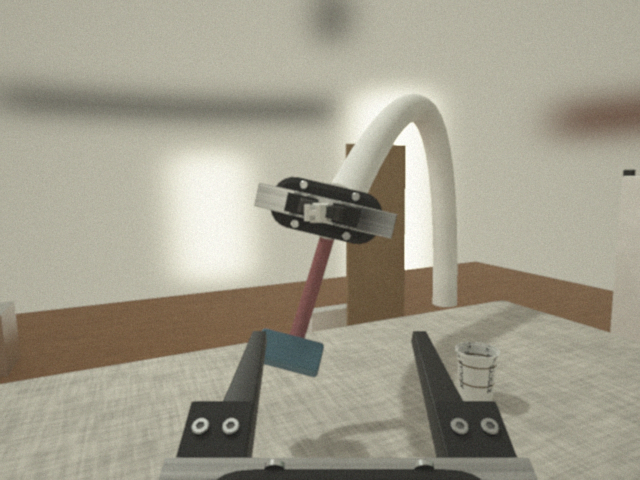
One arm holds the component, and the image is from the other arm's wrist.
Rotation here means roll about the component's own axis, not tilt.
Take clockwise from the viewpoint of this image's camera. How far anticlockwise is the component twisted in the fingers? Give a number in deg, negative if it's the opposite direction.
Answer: 14
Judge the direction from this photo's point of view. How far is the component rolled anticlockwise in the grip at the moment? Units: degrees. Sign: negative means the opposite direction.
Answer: 14
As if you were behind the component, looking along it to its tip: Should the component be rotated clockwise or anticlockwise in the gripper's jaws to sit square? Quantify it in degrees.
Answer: 14° anticlockwise
